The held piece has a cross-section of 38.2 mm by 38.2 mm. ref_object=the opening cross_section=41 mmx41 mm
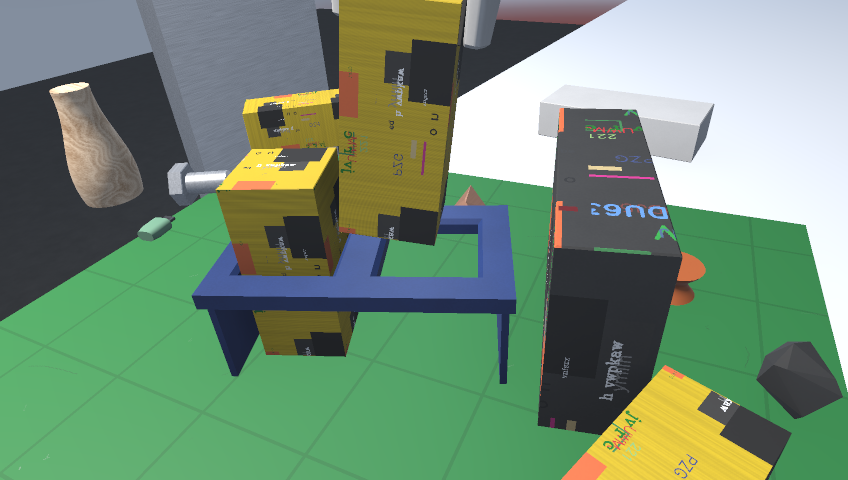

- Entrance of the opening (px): [430, 245]
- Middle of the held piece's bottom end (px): [395, 216]
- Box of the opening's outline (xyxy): [375, 220, 478, 274]
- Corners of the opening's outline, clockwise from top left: [390, 221], [478, 220], [477, 274], [375, 273]
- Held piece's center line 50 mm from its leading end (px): [402, 99]
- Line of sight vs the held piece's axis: 61°
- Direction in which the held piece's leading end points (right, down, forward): [-0.08, 0.85, 0.52]
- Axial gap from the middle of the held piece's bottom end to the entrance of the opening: 13.7 mm
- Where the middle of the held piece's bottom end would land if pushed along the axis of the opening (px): [398, 243]

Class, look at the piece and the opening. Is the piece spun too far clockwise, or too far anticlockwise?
clockwise

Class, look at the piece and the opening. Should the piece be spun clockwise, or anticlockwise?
anticlockwise

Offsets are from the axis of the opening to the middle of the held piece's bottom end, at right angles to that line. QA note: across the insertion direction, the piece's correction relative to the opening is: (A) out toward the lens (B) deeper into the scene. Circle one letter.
A

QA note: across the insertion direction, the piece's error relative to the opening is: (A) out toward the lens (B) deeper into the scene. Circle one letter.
B

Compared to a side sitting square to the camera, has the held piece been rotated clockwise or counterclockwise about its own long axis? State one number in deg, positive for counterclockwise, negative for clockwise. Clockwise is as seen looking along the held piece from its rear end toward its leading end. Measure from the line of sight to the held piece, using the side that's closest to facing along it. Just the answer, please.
-9

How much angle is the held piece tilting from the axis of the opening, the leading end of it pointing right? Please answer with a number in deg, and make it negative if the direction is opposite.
-8

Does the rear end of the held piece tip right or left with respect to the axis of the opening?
Right

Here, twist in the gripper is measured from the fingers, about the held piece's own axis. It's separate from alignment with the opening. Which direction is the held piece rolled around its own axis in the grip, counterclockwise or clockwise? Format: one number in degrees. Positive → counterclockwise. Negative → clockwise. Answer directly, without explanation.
26
